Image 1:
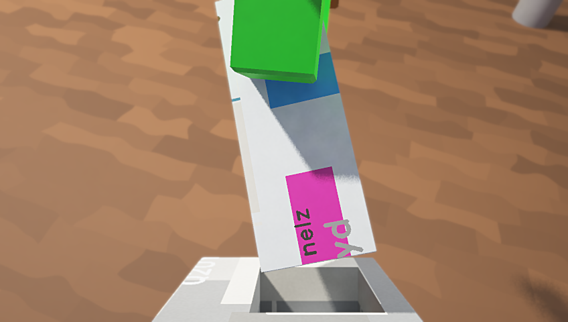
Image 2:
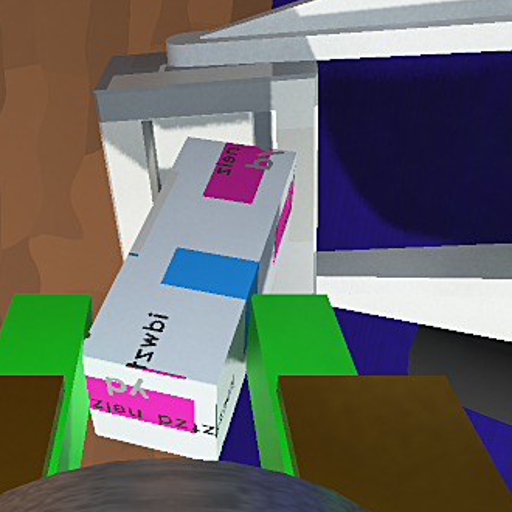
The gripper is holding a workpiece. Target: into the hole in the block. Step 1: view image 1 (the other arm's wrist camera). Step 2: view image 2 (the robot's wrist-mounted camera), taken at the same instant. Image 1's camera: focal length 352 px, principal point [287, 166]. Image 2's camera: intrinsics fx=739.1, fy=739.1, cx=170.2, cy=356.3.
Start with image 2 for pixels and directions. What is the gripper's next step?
Tilt the workpiece's rear end 11.1° right and 13.1° toward the camera, pivoting on its tip. Twist it 6.2° counterclockwise, as seen from its rear end. Shift the workpiece 6.8 mm left and 2.4 mm away from the camera. Then guide it straight in.
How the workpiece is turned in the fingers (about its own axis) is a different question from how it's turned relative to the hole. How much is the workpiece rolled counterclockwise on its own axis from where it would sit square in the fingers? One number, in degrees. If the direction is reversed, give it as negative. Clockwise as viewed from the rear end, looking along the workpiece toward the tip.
3.0
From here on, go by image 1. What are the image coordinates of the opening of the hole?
[312, 286]
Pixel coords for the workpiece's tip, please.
[320, 257]
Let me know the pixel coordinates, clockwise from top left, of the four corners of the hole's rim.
[259, 267], [358, 267], [385, 312], [249, 312]
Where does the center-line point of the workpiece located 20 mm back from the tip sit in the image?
[303, 171]
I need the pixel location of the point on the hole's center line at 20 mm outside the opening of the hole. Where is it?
[312, 206]
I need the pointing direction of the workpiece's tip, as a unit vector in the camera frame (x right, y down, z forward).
[0.19, 0.97, -0.18]
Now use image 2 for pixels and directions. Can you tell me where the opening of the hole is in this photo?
[210, 177]
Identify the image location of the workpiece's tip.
[240, 189]
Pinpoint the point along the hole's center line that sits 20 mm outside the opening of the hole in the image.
[204, 218]
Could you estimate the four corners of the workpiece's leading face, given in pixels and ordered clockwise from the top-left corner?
[187, 136], [297, 151], [288, 238], [190, 221]
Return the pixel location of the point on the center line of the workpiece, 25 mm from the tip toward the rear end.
[208, 267]
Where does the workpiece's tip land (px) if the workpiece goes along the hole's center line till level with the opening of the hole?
[241, 170]
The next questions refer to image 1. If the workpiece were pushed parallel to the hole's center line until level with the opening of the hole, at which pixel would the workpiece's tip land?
[320, 298]
